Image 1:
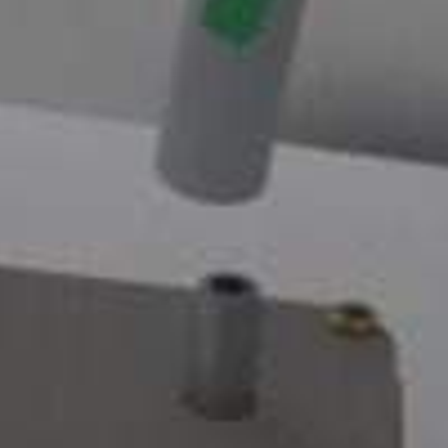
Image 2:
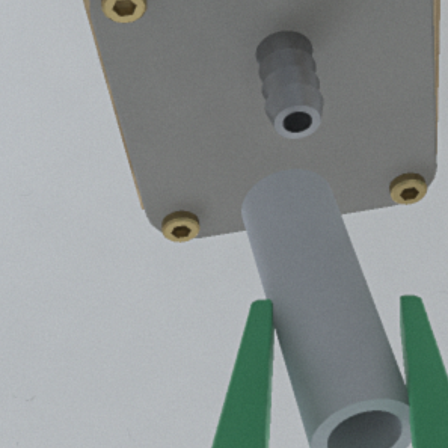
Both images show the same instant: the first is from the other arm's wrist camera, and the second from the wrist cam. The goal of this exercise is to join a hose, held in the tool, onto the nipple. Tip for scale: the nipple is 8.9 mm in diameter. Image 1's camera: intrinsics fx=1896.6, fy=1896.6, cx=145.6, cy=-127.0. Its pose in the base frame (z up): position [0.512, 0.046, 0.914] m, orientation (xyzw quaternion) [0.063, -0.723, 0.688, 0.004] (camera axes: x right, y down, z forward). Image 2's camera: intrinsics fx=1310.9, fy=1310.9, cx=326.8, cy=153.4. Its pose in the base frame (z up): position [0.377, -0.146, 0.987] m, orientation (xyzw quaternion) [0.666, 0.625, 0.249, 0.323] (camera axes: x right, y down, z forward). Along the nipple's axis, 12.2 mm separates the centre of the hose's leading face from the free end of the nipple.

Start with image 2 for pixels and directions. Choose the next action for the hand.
Swing the hose's tail end 6° to the left and 6° away from the viewer, pivoting on its leading end. Shift the hose 4 mm to the right and 4 mm toward the viewer. Then guide it straight on.
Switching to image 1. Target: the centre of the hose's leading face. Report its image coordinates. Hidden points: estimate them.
(209, 174)
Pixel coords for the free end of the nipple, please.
(229, 285)
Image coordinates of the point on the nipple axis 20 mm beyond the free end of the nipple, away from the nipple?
(243, 128)
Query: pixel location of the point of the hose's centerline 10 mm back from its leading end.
(224, 100)
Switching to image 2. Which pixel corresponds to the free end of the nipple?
(297, 122)
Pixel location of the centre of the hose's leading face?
(287, 203)
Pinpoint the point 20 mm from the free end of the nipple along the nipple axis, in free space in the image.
(317, 225)
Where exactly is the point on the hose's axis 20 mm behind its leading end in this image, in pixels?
(320, 303)
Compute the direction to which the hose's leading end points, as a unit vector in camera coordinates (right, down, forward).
[-0.24, -0.63, 0.74]
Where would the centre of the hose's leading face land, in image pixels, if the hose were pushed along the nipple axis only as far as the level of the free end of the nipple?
(276, 142)
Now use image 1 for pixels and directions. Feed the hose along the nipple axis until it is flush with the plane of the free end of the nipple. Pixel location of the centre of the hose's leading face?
(201, 268)
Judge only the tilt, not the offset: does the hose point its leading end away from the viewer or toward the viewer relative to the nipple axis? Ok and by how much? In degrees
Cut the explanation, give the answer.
6° away
